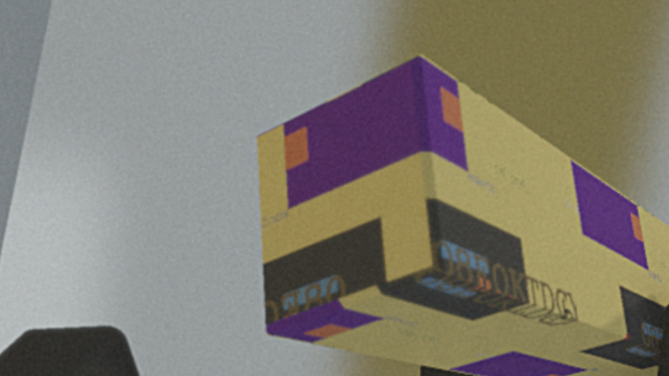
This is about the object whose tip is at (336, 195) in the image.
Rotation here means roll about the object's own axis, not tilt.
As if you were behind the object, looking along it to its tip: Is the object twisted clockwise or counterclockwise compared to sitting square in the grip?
clockwise
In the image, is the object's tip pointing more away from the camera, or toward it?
toward
